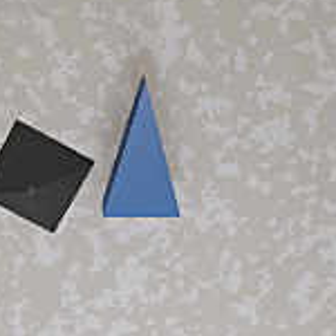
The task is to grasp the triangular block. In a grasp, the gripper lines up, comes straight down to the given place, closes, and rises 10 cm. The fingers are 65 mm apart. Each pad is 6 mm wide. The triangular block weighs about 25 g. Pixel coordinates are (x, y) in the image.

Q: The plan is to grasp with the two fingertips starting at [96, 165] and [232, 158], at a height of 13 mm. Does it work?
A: Yes
